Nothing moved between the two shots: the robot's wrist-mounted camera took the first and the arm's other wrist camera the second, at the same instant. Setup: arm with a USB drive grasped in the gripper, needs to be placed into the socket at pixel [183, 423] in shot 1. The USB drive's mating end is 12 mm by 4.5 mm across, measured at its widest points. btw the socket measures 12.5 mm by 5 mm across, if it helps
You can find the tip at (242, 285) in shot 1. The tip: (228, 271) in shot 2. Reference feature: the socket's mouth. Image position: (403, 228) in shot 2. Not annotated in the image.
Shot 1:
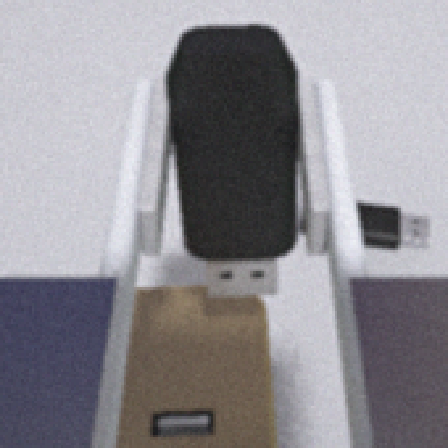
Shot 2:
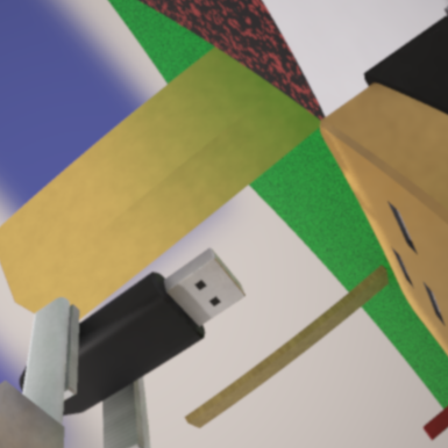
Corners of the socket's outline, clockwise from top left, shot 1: (151, 412), (215, 409), (215, 435), (150, 437)
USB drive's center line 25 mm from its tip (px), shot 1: (237, 183)
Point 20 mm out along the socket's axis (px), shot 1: (176, 362)
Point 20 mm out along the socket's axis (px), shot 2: (324, 282)
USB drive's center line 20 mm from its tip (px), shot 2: (150, 324)
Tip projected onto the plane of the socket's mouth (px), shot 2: (371, 173)
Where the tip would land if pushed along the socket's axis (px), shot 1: (245, 399)
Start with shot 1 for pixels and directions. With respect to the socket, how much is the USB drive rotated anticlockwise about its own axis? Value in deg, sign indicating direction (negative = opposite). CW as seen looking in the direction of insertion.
-2
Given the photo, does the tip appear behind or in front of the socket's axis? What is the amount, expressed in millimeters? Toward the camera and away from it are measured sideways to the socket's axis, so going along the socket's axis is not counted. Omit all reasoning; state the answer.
3.6 mm behind
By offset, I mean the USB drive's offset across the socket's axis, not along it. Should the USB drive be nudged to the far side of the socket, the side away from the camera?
No
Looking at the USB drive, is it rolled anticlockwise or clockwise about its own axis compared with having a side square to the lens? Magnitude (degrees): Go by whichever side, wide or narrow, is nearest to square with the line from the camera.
2° clockwise
